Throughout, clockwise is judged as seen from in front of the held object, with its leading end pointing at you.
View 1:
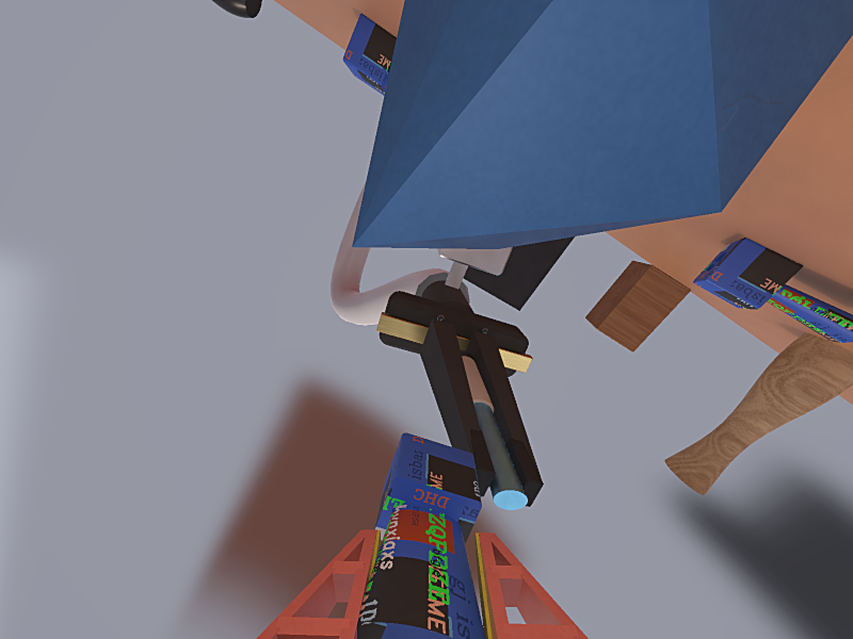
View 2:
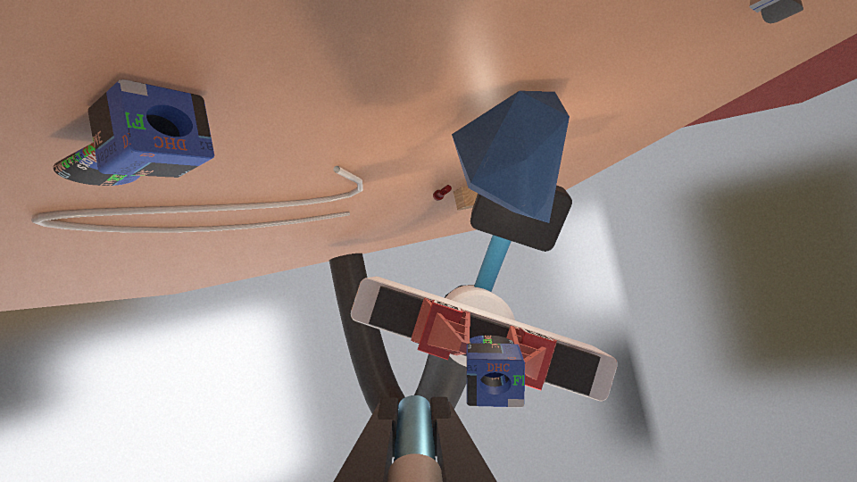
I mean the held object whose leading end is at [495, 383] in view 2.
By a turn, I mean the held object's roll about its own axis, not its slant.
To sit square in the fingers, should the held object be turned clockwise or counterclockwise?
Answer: Clockwise
